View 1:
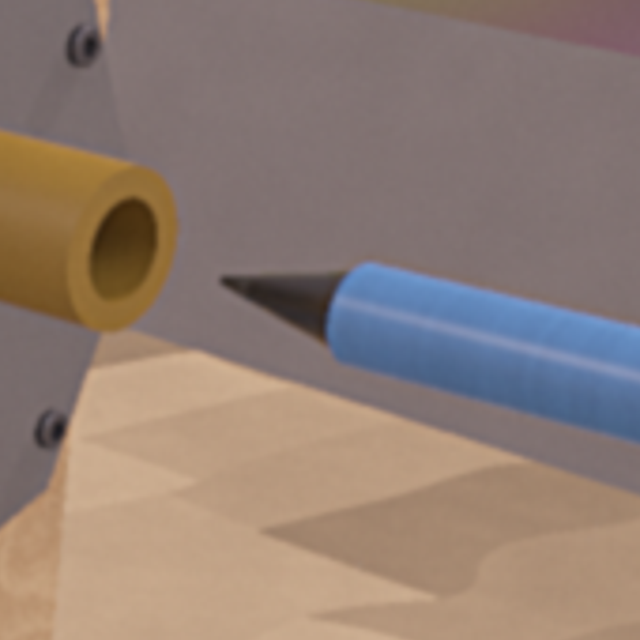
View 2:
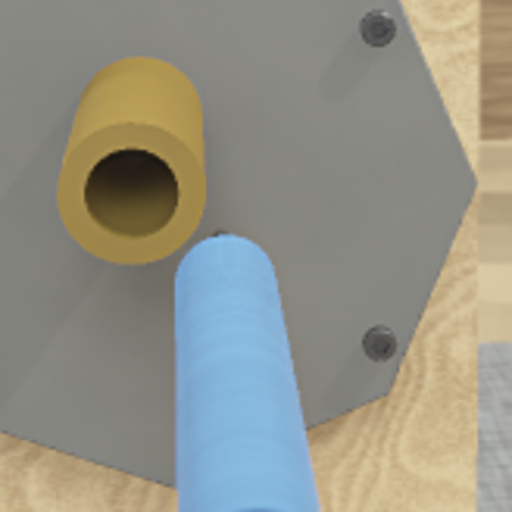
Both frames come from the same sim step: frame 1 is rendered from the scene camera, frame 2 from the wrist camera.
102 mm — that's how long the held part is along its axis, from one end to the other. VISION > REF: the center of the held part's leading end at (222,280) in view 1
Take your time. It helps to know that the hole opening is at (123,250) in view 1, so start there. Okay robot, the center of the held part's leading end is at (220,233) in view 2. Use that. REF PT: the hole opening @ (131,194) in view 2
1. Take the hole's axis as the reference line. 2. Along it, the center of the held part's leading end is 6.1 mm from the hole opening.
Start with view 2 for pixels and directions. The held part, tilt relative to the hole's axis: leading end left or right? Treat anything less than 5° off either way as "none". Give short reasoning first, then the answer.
Leading end at (220,233)
50 mm back along its center line: (234,377)
If it were straight, that would be at (230,384)
The difference has a component of 4.4 px right
At about 9.57 px/mm, that's 4.4 / 9.57 = 0.5 mm
Its rear end leans asin(0.5 / 50) = 1° that way, so its leading end points left
Final answer: none
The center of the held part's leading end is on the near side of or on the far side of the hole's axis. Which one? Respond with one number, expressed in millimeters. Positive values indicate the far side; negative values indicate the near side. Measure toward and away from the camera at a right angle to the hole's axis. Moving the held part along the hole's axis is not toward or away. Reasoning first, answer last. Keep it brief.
View 2: leading end at (220,233), hole at (131,194)
View 1: leading end at (222,280), hole at (123,250)
Let g be the gap along the axis, d the offset away from view 2's camera, and s the offset to the right in view 2
s ≈ 12.1 mm
In view 2 it looks 4.1 mm out along the axis: 0.29 g + 0.95 d - 0.09 s = 4.1
In view 1 it looks 12.6 mm out along the axis: 0.79 g + 0.16 d + 0.59 s = 12.6
Solving: g = 6.2 mm, d = 3.6 mm
Final answer: 3.6
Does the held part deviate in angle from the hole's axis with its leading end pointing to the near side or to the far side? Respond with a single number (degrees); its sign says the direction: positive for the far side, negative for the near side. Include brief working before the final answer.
If it were straight, the held part would be seen about 18° from end-on
It's seen about 18° from end-on
Its rear end leans 18 - 18 = 0°
Final answer: 0
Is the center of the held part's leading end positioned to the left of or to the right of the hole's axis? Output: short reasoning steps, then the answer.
Leading end at (220,233), hole at (131,194)
Gap along the axis ≈ 6.1 mm
Pushed straight in, it lands at (219,219)
Its miss has a component of 88.2 px right
Scale that way ≈ 7.3 px/mm
Offset = 88.2 / 7.3 = 12.1 mm
Final answer: Right
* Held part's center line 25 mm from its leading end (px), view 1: (392,323)
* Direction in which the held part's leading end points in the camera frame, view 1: [-0.70, -0.30, 0.64]
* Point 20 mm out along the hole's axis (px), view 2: (126,240)
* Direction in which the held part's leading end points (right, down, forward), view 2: [-0.10, -0.18, 0.98]
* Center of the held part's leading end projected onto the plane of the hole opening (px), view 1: (183,269)
